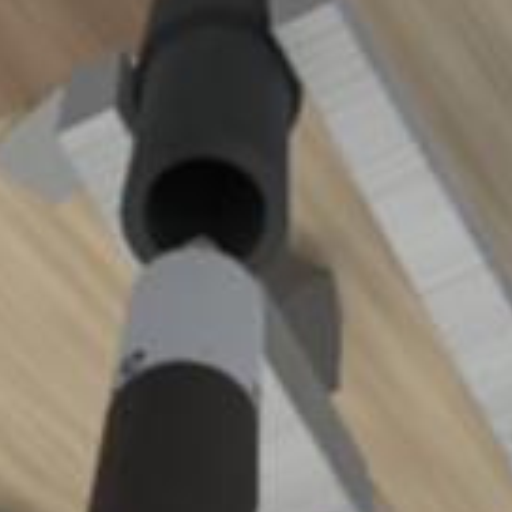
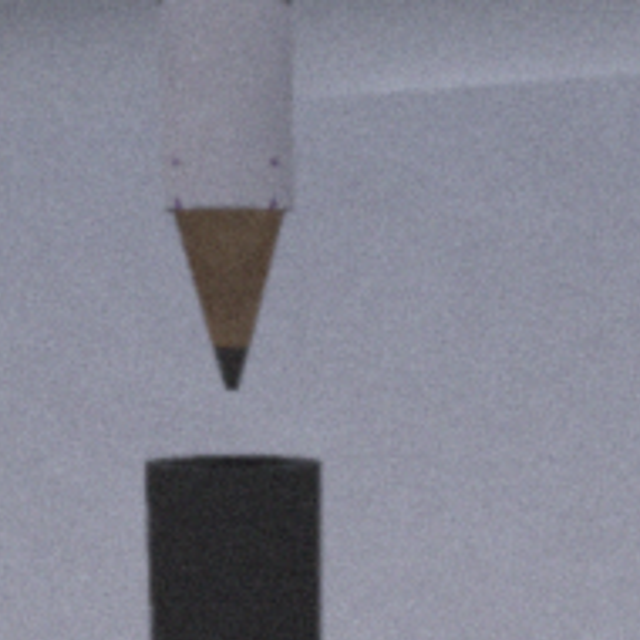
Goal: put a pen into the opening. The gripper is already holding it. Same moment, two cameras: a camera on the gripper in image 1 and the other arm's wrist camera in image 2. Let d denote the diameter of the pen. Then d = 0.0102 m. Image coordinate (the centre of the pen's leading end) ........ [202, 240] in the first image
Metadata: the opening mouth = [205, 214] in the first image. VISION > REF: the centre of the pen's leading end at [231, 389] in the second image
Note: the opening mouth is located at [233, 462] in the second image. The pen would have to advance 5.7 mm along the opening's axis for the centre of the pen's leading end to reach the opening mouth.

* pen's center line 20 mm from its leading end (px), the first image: [190, 351]
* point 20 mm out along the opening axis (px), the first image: [194, 317]
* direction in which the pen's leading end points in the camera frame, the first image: [-0.05, -0.36, 0.93]
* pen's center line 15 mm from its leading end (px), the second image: [228, 189]
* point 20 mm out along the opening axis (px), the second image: [228, 198]
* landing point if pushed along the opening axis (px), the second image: [233, 462]
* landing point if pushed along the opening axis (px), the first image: [205, 214]
